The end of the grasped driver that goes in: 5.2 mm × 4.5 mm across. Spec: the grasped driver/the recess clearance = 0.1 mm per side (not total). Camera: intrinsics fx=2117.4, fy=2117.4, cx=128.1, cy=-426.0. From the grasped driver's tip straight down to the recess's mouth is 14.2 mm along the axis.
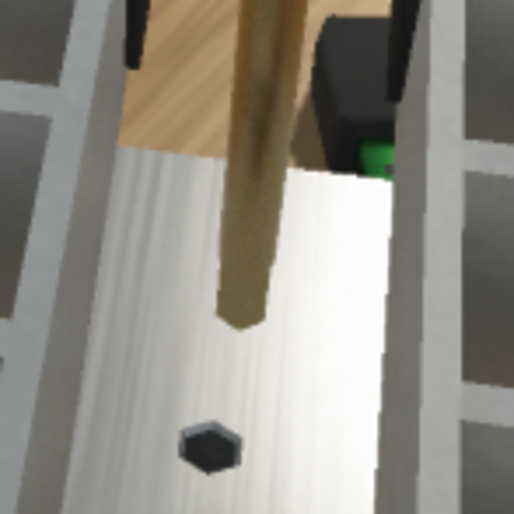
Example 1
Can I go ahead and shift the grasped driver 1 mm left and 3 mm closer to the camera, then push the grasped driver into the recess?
No. Swing the grasped driver's rear end 20° farther from the camera, pivoting on its lower end. Then make that move, and guide it straight in.
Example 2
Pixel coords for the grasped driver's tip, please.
(241, 306)
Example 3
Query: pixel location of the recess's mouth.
(210, 447)
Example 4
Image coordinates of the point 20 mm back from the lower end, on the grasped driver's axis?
(253, 193)
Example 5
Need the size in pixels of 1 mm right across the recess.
10.7
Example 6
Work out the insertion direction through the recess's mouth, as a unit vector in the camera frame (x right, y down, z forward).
[-0.07, 0.92, 0.39]
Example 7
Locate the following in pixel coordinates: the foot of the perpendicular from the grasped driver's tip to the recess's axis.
(223, 328)
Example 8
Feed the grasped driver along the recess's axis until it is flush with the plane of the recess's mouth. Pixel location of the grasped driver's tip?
(227, 423)
